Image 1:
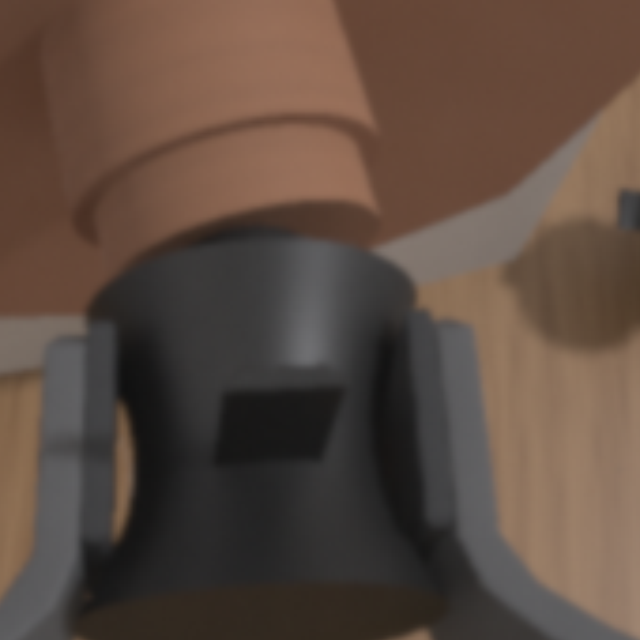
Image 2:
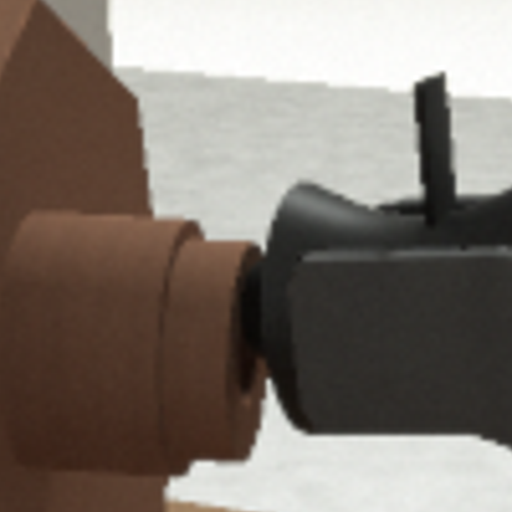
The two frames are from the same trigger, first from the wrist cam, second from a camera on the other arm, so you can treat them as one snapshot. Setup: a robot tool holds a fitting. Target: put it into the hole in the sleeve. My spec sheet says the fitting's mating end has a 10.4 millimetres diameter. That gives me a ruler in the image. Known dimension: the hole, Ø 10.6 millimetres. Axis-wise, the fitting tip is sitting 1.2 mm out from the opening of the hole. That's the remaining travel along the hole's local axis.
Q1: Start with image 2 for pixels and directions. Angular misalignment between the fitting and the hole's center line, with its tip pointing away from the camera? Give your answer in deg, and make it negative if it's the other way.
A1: 13

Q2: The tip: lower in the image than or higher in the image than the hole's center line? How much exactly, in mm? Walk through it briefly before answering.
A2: Tip at [259, 310], hole at [249, 353]
Gap along the axis ≈ 1.2 mm
Pushed straight in, it lands at [248, 309]
Its miss has a component of 43.9 px up in the image
Scale that way ≈ 9.55 px/mm
Offset = 43.9 / 9.55 = 4.6 mm
=> 4.6 mm higher

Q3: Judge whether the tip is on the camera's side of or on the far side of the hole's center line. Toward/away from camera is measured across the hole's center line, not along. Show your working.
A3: Image 2: tip at [259, 310], hole at [249, 353]
Image 1: tip at [248, 254], hole at [246, 261]
Let g be the gap along the axis, d the offset away from image 2's camera, and s the offset downward in image 2
s ≈ -4.6 mm
In image 2 it looks 0.9 mm out along the axis: 0.98 g + 0.19 d = 0.9
In image 1 it looks 0.3 mm across the axis (right is positive): 0.91 d - 0.41 s = 0.3
Solving: g = 1.3 mm, d = -1.7 mm
=> camera's side
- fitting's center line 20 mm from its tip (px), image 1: [257, 484]
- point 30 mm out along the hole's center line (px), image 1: [329, 599]
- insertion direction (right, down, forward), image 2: [-0.98, -0.09, 0.16]
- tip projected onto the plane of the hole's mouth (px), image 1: [245, 241]
